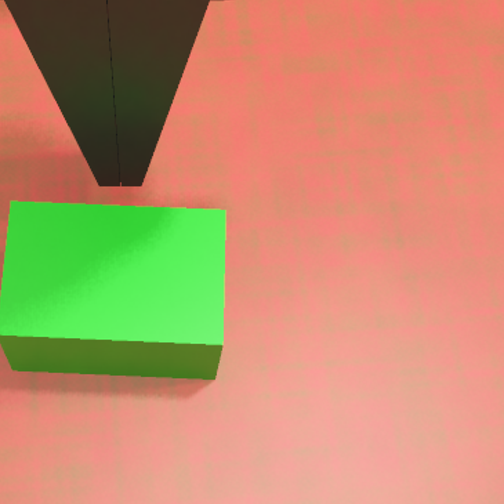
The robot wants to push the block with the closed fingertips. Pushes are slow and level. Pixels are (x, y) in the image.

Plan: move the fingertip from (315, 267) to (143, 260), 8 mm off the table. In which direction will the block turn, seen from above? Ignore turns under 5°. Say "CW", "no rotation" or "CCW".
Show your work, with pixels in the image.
In the image, it goes mostly left.
The center of mass is at (115, 292). Projected to the push's height, it's at (116, 302).
The push's line passes above the center of mass.
Pushing left, above the center of mass, turns it counterclockwise.
Answer: CCW
